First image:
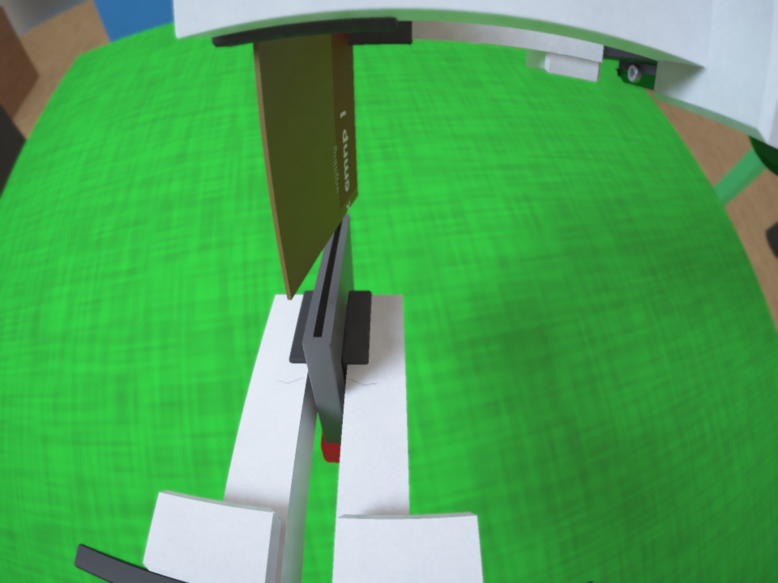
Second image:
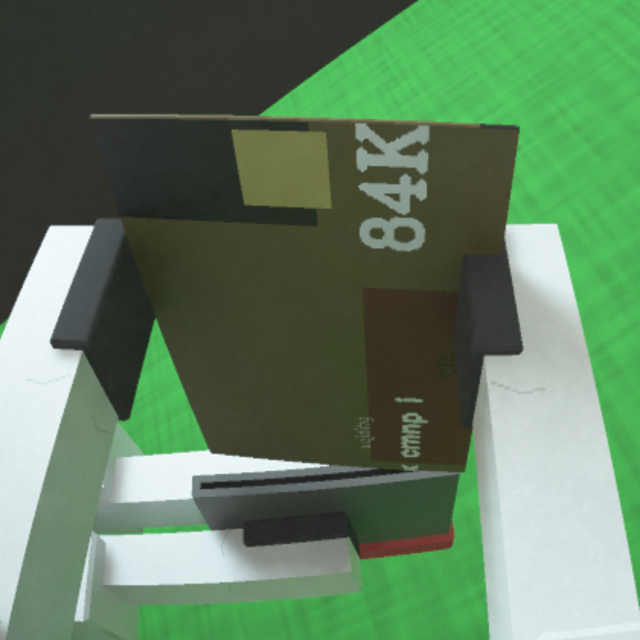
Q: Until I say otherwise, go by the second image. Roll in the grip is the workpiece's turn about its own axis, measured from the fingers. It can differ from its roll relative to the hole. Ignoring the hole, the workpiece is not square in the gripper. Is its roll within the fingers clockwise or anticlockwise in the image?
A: Clockwise

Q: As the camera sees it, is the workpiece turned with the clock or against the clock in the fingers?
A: with

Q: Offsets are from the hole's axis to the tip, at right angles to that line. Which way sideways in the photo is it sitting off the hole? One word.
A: right

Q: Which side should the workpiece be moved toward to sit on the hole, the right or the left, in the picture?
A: left

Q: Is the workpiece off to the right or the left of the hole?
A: It's off to the right.

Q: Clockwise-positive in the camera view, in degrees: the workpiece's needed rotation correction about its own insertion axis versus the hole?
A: -11°

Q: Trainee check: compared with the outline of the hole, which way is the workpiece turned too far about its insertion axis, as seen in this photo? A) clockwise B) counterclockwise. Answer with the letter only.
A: A

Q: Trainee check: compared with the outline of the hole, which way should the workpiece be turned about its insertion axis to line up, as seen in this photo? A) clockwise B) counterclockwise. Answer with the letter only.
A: B
